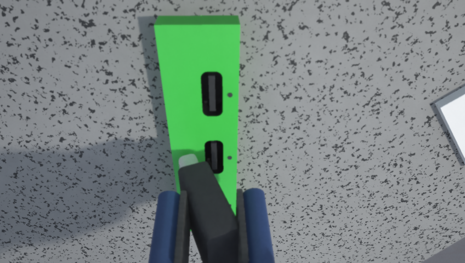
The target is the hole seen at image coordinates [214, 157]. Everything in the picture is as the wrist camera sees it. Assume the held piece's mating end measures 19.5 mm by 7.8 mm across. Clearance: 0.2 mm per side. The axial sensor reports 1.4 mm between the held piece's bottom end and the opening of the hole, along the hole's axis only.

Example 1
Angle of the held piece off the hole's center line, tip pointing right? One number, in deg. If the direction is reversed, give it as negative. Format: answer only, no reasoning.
-20
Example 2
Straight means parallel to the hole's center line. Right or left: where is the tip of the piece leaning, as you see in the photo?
left
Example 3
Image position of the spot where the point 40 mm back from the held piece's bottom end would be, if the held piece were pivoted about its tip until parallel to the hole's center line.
(181, 249)
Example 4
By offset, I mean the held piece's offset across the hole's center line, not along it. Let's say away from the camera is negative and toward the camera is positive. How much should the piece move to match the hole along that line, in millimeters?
+7 mm
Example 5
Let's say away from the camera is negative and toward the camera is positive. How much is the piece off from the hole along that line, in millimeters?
-7 mm
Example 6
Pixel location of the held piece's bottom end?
(188, 170)
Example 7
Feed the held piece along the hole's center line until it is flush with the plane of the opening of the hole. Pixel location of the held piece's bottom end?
(188, 168)
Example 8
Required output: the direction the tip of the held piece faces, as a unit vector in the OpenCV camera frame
[-0.38, -0.55, 0.74]
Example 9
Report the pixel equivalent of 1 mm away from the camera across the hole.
1.7
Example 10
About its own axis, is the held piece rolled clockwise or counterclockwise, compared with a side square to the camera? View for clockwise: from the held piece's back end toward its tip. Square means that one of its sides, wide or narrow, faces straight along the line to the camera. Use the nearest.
clockwise
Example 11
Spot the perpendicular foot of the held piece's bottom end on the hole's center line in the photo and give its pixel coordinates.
(214, 160)
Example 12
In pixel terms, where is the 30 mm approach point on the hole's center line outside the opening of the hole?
(214, 211)
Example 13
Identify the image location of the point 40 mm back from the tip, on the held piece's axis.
(219, 242)
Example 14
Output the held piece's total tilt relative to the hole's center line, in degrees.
20 degrees
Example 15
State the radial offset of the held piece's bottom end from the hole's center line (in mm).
13 mm
